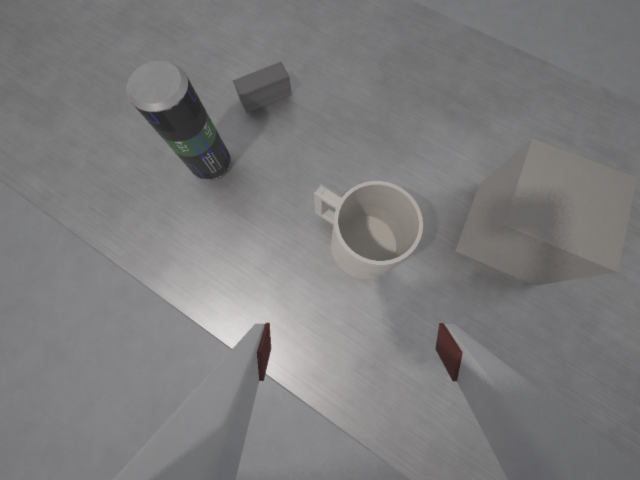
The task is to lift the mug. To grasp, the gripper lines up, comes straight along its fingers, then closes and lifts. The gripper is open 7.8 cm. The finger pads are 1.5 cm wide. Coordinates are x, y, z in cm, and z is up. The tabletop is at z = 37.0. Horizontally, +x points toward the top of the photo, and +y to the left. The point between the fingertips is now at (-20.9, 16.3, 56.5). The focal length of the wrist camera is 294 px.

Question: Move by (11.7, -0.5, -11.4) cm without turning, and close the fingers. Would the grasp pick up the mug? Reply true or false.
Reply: true
